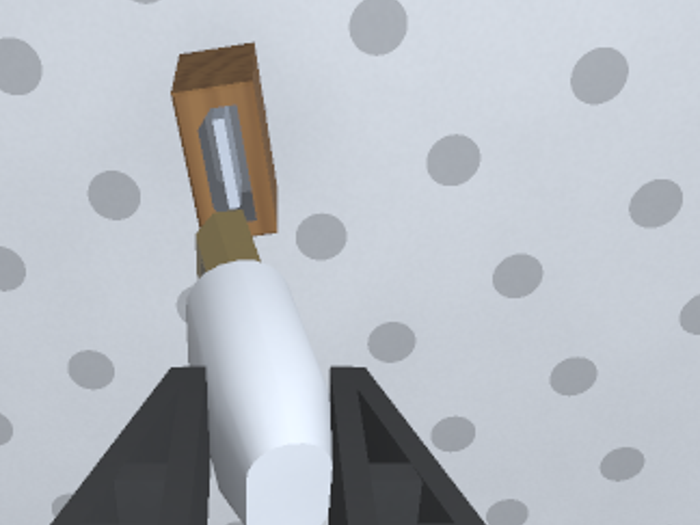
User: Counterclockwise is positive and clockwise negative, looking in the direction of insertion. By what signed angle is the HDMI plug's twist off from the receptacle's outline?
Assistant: -8.9°
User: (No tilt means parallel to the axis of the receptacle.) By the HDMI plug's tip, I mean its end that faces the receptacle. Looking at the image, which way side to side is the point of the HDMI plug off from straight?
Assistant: Left
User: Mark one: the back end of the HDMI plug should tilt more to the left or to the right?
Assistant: left
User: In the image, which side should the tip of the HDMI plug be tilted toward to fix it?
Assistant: Right
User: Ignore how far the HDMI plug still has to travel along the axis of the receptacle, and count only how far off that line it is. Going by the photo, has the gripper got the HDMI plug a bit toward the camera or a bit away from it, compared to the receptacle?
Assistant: A bit toward the camera, 0.7 mm.
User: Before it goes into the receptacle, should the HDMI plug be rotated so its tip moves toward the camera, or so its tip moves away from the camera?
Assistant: It should be rotated so its tip moves away from the camera.
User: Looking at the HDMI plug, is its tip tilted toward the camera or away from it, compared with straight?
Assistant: toward
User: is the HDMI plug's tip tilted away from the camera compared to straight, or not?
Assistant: no
